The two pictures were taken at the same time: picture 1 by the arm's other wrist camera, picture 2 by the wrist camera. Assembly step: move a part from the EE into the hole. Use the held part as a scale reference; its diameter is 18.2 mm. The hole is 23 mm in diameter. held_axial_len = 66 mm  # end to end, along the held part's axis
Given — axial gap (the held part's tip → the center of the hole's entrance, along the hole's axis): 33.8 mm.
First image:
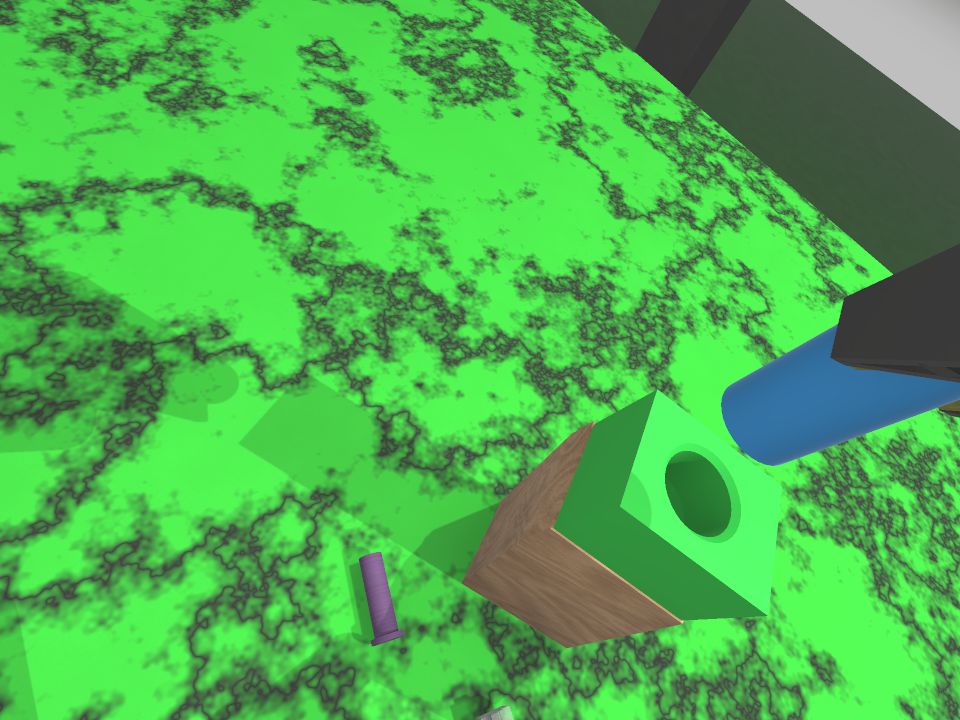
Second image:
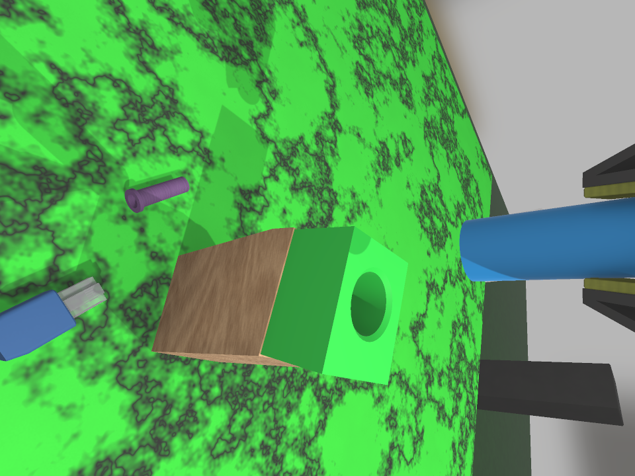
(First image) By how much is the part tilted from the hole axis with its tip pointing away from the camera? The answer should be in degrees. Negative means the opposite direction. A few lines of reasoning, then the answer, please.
If it were straight, the part would be seen about 57° from end-on
It's seen about 53° from end-on
Its back end leans 57 - 53 = 4° toward the camera, so its tip points away from the camera
Answer: 4
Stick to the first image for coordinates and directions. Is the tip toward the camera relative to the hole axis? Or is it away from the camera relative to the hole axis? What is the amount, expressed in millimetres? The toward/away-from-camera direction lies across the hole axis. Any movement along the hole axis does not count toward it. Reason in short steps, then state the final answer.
The first image: tip at (757, 422), hole at (703, 491)
The second image: tip at (471, 250), hole at (373, 304)
Let g be the gap along the axis, d the offset away from the first image's camera, and s the offset downward in the first image
s ≈ -10.3 mm
In the first image it looks 15.0 mm out along the axis: 0.76 g + 0.65 d + 0.03 s = 15.0
In the second image it looks -19.1 mm across the axis (down is positive): 0.78 d + 0.62 s = -19.1
Solving: g = 34.1 mm, d = -16.3 mm
Answer: 16.3 mm toward
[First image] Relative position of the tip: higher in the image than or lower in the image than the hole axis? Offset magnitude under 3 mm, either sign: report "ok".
Higher
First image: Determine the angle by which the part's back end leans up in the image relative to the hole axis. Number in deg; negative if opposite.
2
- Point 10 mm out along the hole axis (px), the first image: (734, 481)
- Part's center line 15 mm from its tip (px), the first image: (822, 392)
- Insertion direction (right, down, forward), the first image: [-0.43, 0.43, 0.79]
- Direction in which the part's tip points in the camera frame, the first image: [-0.35, 0.46, 0.82]
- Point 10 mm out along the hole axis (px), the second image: (398, 307)
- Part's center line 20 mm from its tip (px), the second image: (550, 244)
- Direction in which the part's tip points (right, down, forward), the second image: [-0.73, 0.11, 0.67]
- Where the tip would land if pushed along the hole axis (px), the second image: (375, 250)
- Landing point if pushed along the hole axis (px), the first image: (645, 466)
